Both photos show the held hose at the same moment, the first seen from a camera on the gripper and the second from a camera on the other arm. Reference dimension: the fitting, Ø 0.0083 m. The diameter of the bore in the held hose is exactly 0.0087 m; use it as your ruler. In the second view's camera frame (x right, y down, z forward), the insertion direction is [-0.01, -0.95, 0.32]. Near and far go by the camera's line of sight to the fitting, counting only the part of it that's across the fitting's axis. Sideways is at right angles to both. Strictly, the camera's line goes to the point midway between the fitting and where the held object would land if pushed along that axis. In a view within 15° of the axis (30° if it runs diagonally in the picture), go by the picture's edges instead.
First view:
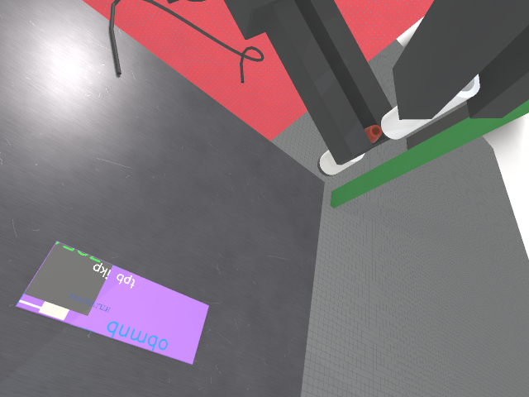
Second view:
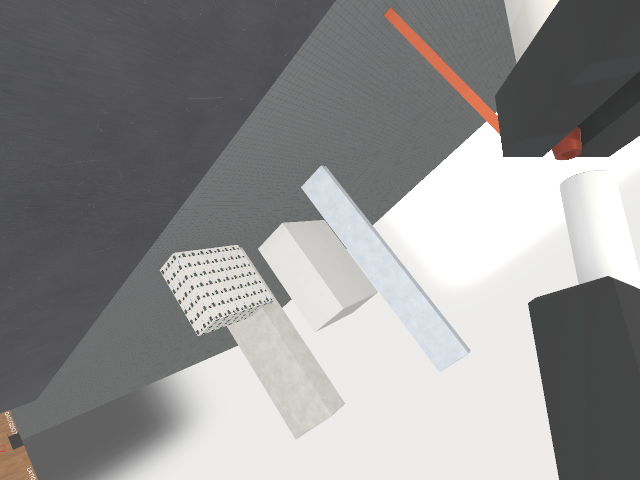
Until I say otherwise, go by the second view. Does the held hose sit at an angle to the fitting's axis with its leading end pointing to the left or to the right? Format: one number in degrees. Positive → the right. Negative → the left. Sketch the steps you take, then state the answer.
Leading end at (586, 180)
20 mm back along its center line: (601, 249)
If it were straight, that would be at (602, 249)
The difference has a component of 0.9 px to the left
At about 4.6 px/mm, that's 0.9 / 4.6 = 0.2 mm
Its back end leans asin(0.2 / 20) = 1° that way, so its leading end points to the right
Answer: 1

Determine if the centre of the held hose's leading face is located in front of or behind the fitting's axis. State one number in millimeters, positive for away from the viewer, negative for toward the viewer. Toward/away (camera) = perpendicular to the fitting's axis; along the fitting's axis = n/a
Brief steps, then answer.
The second view: leading end at (586, 180), fitting at (568, 154)
The first view: leading end at (393, 125), fitting at (375, 131)
Let g be the gap along the axis, d the offset away from the second view's camera, and s the offset to the right in the second view
s ≈ 2.7 mm
In the second view it looks 8.2 mm out along the axis: 0.9 g + 0.43 d = 8.2
In the first view it looks 2.9 mm across the axis (down is positive): 0.88 d - 0.48 s = 2.9
Solving: g = 6.8 mm, d = 4.8 mm
Answer: 4.8
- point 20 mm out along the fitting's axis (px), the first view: (398, 114)
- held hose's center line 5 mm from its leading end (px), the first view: (399, 121)
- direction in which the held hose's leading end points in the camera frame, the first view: [-0.15, 0.14, 0.98]
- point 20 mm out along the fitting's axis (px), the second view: (583, 222)
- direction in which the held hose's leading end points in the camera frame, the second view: [0.00, -0.95, 0.32]
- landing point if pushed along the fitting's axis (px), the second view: (580, 159)
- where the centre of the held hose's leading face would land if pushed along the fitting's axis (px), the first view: (386, 130)

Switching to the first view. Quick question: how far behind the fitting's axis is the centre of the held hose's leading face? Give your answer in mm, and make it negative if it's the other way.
4.7
